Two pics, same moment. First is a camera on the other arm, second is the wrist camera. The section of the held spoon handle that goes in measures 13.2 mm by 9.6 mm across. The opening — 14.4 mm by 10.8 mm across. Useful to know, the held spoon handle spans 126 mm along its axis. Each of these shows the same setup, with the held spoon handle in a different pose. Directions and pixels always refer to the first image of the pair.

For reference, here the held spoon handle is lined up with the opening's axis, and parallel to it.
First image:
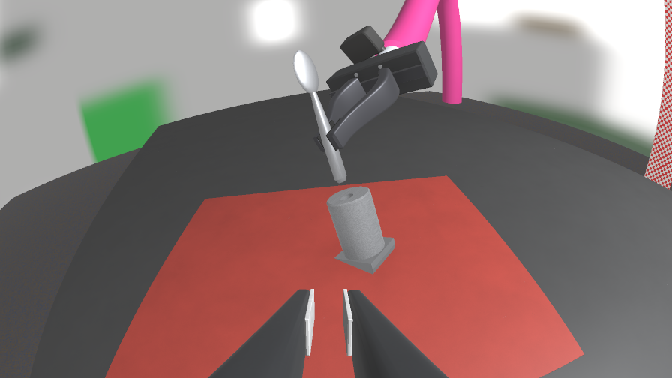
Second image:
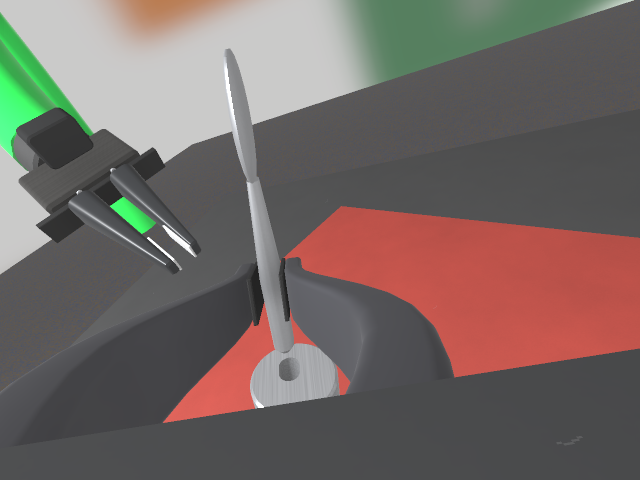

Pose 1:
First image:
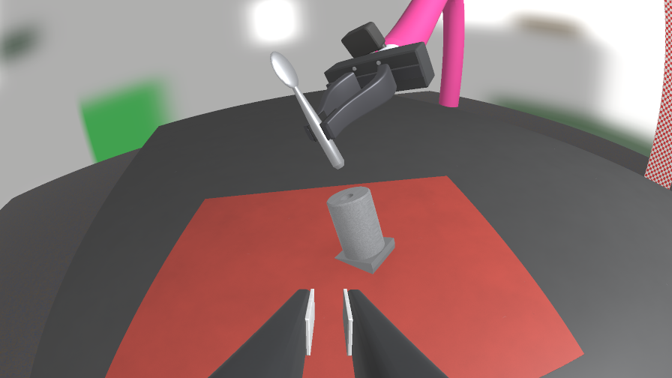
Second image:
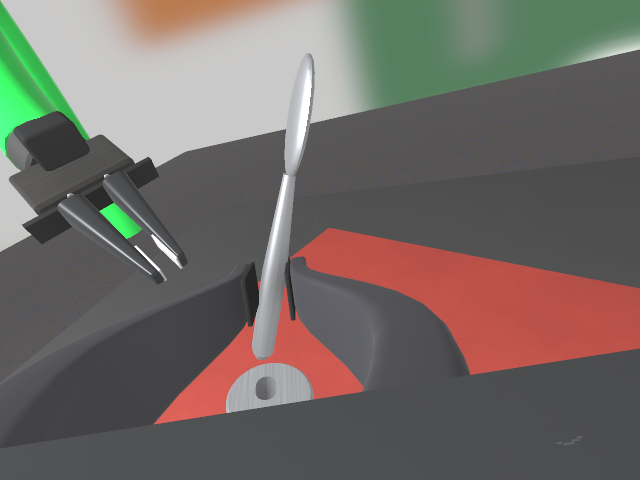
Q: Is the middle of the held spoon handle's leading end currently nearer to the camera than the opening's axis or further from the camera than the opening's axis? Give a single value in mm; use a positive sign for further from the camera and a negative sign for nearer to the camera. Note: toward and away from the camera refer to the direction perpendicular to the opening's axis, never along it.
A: 3.4

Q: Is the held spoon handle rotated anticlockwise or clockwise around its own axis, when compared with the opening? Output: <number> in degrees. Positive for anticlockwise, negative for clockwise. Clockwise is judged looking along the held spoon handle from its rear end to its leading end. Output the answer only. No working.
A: 7.9

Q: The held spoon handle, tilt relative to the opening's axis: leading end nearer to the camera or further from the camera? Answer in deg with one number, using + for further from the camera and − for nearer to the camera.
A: -3.9

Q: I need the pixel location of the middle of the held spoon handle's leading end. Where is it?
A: (340, 167)

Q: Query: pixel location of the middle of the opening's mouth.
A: (346, 197)

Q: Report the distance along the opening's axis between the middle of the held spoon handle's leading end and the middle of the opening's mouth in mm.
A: 28.3 mm

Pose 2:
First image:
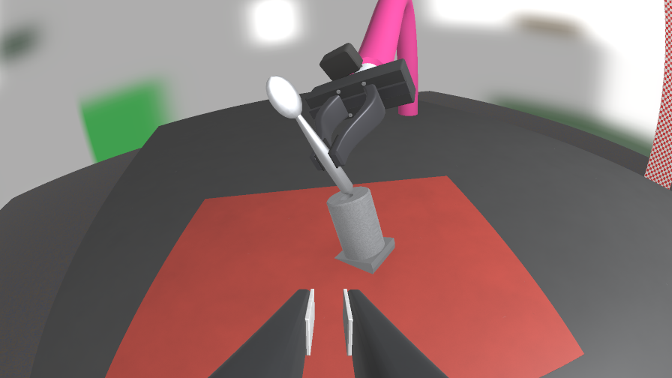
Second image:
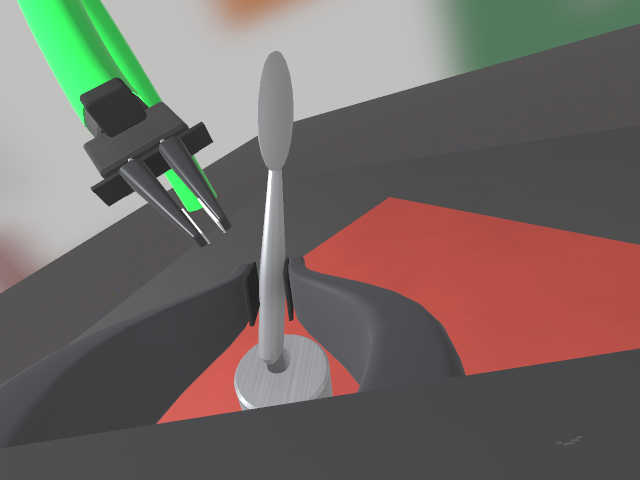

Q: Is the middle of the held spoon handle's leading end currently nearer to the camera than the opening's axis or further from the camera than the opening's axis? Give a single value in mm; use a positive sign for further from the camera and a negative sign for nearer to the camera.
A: 0.2

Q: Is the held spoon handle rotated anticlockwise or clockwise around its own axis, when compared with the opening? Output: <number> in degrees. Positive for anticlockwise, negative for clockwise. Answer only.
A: -13.4

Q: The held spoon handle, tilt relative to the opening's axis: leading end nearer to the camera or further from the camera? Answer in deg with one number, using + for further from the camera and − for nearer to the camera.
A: 7.2

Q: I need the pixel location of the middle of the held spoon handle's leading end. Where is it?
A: (349, 191)

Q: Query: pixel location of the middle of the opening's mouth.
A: (346, 197)

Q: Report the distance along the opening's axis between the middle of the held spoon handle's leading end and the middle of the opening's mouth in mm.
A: 4.1 mm

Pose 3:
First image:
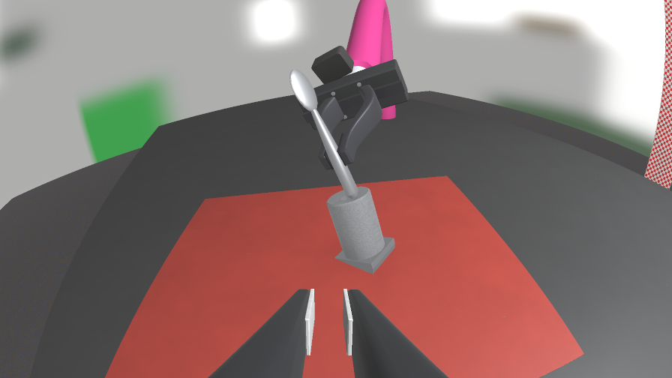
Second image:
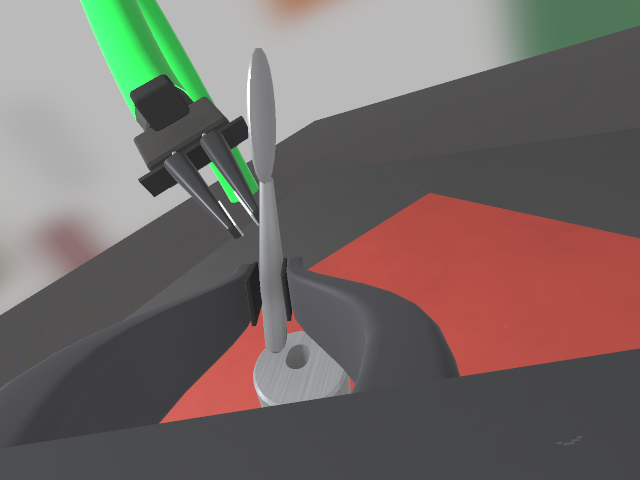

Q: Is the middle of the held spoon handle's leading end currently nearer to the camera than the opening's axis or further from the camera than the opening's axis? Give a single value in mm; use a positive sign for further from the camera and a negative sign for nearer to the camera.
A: -9.7

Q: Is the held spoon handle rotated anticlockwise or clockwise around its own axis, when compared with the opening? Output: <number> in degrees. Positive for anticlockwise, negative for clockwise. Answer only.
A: 6.9

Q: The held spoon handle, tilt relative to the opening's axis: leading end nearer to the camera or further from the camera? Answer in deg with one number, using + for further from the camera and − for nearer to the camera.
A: -3.3

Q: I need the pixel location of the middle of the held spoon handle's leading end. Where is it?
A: (354, 196)

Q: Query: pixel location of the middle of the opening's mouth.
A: (346, 197)

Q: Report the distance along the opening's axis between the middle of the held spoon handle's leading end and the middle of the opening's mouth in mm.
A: 1.6 mm

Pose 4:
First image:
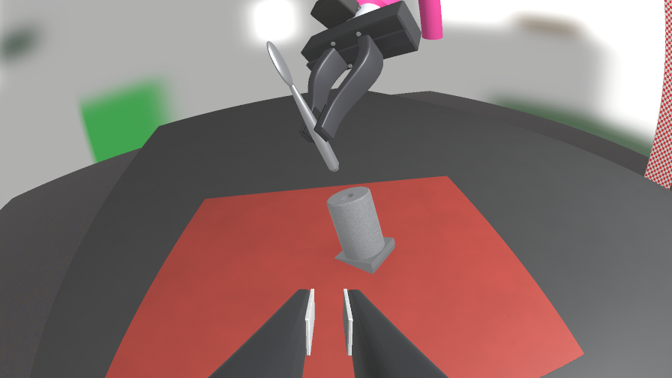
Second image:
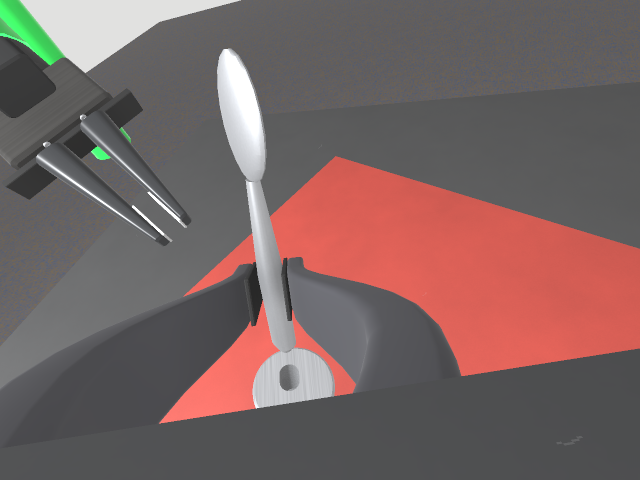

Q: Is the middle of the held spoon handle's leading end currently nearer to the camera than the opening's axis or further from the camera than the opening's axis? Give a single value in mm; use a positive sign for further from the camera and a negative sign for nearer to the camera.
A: -2.2

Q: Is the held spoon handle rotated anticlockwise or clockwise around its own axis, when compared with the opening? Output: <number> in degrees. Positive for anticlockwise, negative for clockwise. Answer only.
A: 31.2

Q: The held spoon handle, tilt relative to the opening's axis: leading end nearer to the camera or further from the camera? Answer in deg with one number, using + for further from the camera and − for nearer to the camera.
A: 14.0

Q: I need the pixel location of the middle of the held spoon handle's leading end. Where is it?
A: (335, 169)

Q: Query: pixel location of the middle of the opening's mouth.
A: (346, 197)

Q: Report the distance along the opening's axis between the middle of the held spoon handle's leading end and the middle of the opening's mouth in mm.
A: 29.2 mm

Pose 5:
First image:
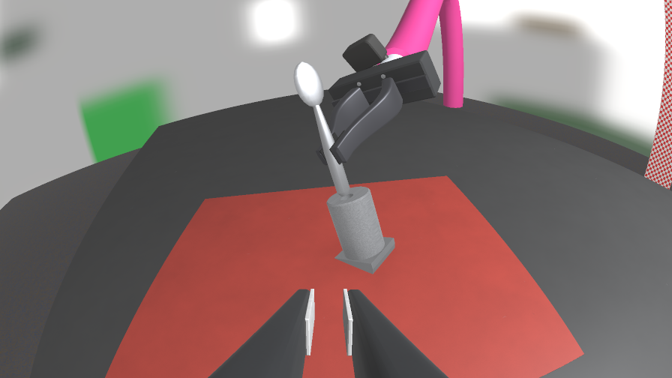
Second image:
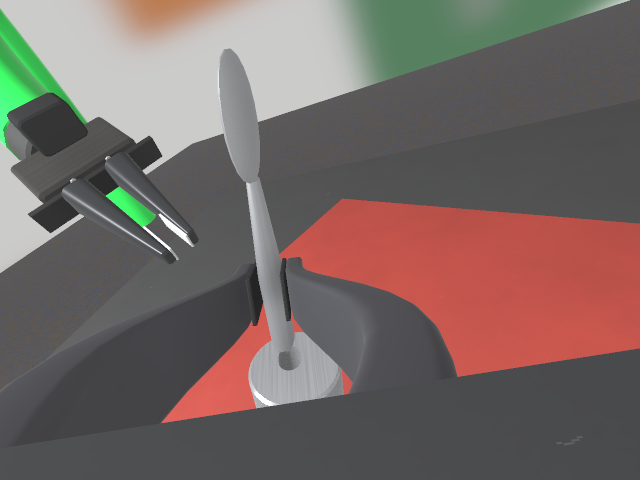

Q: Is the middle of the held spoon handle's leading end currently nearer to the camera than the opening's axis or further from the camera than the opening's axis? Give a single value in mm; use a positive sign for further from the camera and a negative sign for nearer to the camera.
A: -3.7

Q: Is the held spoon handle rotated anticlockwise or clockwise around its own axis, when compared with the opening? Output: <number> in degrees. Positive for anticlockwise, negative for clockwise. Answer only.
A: -14.8

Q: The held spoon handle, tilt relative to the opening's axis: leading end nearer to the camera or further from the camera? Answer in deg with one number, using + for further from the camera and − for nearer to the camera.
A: 0.0

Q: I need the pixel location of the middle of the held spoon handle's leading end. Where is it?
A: (344, 194)

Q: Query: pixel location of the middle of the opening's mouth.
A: (346, 197)

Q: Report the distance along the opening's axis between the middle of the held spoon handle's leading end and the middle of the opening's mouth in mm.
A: 4.0 mm
